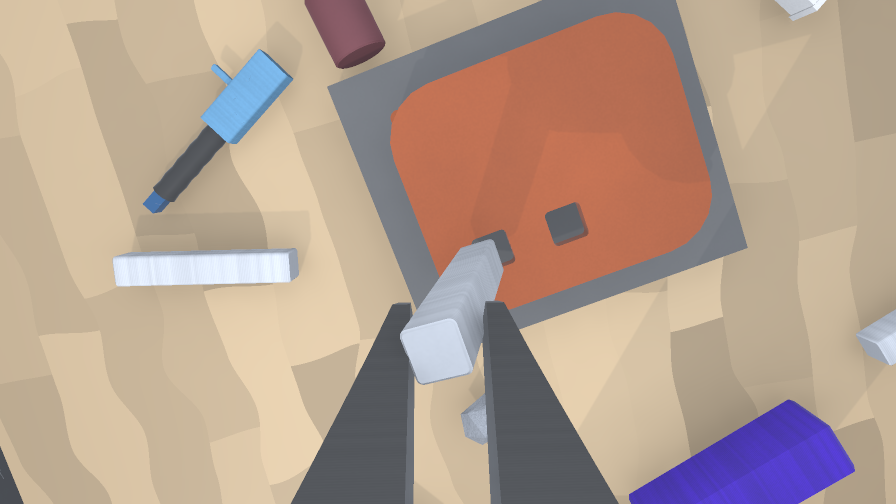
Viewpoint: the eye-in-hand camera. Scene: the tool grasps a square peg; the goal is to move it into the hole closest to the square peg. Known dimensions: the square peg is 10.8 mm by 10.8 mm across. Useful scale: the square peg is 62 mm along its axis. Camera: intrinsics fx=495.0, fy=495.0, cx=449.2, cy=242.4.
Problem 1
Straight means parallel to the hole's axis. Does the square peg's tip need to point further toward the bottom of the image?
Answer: Yes
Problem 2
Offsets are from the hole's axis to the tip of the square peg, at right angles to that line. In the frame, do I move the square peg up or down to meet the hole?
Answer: up
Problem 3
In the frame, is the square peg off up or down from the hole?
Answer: down
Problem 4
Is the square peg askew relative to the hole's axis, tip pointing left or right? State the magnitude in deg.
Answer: Right, 10.4 degrees
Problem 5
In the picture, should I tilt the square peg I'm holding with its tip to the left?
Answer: Yes
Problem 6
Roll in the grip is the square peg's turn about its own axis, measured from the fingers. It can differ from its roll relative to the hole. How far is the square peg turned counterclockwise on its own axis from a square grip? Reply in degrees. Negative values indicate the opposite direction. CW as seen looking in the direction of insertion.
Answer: 18.7
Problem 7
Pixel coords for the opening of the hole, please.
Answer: [493, 251]
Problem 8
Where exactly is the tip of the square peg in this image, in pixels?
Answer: [481, 260]
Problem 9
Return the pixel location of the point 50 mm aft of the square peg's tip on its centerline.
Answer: [448, 326]
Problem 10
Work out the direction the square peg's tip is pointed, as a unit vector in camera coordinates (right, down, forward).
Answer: [0.19, -0.23, 0.95]
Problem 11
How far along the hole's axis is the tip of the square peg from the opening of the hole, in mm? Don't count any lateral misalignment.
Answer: Unclear from nearly end-on: roughly 0 to 16 mm. A look from the side would help.
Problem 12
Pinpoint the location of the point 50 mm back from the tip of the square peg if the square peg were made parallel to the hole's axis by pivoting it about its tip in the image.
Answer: [495, 309]
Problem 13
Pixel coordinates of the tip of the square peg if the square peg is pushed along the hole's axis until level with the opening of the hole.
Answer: [480, 256]
